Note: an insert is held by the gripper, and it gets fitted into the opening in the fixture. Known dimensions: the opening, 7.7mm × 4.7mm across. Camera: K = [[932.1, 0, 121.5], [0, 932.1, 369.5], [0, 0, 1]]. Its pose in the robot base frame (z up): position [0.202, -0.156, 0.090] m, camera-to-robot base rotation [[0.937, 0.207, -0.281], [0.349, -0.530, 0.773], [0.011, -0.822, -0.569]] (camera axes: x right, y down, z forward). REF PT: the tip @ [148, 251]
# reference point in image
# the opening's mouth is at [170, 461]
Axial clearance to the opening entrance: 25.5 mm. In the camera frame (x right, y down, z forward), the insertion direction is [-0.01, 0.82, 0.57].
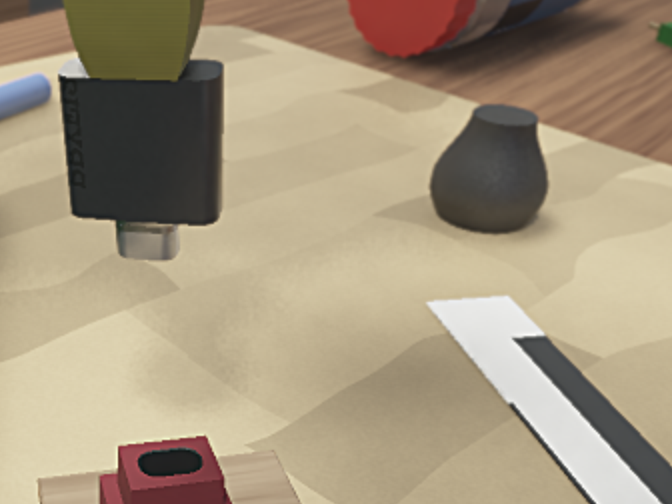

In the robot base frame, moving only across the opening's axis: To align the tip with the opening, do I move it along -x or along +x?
+x
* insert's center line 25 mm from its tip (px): [138, 20]
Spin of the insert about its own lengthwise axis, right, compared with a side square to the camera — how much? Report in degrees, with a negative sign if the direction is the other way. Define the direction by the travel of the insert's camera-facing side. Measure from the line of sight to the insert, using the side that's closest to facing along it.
-14
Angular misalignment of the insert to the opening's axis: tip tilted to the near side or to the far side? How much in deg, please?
far side, 1°
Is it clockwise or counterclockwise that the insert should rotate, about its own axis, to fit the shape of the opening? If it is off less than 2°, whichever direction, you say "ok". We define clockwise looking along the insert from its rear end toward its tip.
counterclockwise
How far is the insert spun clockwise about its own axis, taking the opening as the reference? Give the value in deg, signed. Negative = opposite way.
25
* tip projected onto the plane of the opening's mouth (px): [142, 431]
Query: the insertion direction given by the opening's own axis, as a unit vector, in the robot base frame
[0.00, 0.00, -1.00]
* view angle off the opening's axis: 50°
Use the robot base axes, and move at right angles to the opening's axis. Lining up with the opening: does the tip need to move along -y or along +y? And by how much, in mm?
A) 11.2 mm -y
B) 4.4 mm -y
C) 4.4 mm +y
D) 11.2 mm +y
B
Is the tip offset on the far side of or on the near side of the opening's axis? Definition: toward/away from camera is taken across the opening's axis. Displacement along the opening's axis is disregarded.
far side
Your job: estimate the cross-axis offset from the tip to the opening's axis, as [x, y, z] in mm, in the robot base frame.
[5.1, -4.4, 0.0]
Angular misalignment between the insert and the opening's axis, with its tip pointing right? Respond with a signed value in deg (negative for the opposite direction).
4
